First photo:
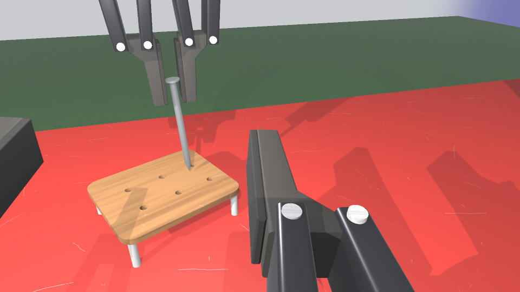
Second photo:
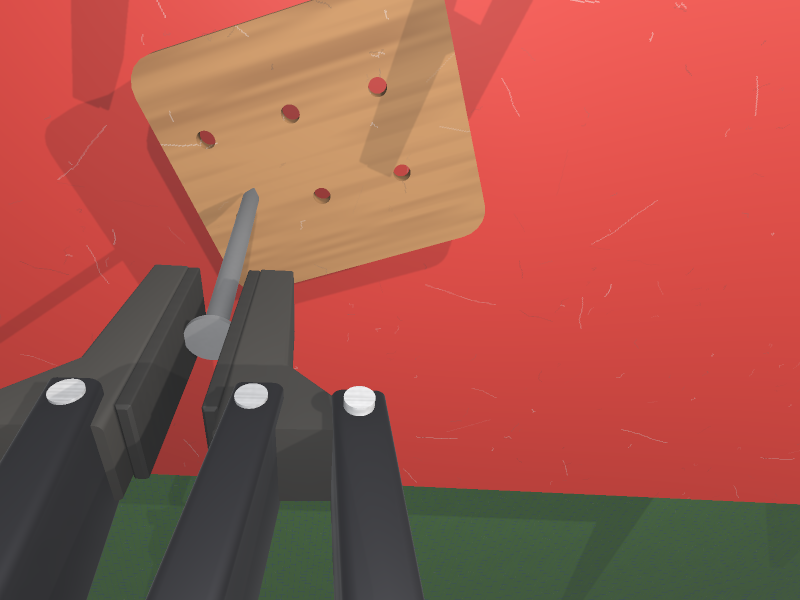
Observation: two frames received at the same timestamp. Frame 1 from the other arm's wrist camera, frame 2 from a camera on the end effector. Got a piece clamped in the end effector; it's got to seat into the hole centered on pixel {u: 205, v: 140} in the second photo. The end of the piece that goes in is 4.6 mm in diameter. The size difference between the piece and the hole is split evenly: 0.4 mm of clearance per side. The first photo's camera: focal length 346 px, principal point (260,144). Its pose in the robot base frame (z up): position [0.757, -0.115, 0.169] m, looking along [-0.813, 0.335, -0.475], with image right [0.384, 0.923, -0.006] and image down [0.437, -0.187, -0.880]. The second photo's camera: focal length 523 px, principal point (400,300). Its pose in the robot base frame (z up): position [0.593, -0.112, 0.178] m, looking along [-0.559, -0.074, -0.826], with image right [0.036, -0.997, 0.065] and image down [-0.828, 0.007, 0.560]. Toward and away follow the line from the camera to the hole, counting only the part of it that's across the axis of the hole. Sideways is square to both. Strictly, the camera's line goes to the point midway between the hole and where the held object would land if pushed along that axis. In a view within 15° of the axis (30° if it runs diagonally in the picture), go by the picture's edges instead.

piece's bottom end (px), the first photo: (189,170)
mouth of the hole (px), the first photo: (210,178)
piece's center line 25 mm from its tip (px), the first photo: (183,141)
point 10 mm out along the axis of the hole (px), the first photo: (209,167)
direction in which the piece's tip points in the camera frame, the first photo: [0.06, 0.87, 0.48]
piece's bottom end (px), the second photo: (253,188)
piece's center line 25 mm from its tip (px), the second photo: (243,226)
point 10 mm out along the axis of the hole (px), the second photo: (196,151)
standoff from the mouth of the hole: 2.6 mm
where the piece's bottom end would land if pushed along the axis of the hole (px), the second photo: (255,185)
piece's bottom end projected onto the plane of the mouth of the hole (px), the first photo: (189,173)
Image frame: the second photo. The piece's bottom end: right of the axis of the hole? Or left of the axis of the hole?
right
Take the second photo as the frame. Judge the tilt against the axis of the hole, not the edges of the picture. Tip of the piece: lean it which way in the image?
Right
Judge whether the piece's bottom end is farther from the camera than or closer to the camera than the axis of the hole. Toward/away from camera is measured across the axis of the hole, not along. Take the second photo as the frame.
farther
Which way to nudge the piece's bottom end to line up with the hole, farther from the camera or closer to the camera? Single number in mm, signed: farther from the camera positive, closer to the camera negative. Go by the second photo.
-4.2
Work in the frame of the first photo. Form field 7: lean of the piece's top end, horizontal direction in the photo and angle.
Left, 3°
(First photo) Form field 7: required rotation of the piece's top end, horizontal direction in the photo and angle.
Right, 3°
